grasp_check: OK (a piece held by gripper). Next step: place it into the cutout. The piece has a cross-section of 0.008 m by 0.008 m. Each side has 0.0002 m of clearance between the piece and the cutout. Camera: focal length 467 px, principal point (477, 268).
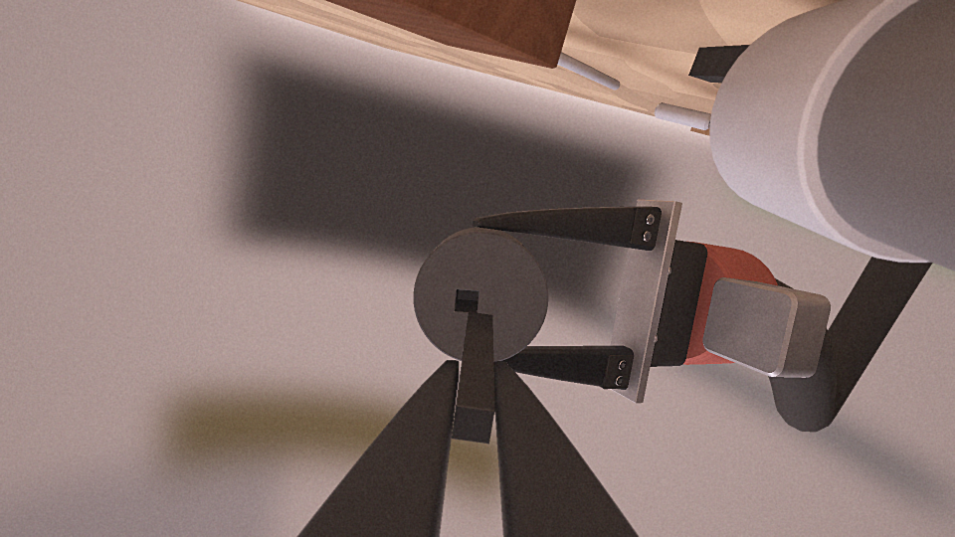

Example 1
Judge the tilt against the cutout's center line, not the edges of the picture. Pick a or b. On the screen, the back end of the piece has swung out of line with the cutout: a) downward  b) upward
a

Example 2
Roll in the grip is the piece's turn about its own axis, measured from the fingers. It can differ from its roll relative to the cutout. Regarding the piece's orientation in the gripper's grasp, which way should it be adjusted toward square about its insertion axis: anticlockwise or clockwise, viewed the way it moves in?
Anticlockwise

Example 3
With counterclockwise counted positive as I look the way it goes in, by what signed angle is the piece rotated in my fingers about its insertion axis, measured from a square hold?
-7°

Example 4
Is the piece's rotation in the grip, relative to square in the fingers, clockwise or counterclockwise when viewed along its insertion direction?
Clockwise

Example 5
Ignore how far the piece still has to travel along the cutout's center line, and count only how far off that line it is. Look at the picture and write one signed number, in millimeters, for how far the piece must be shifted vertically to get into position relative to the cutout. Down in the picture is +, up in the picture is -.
-3 mm

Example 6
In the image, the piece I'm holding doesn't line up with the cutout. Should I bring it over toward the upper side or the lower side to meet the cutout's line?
upper

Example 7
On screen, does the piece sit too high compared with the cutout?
No

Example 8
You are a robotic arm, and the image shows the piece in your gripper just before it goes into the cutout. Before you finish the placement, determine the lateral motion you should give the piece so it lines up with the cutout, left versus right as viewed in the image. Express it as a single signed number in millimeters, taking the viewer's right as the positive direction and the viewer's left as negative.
-5 mm

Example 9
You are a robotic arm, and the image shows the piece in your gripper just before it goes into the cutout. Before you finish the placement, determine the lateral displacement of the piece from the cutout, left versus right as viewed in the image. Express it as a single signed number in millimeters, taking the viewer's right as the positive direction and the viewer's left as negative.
+5 mm
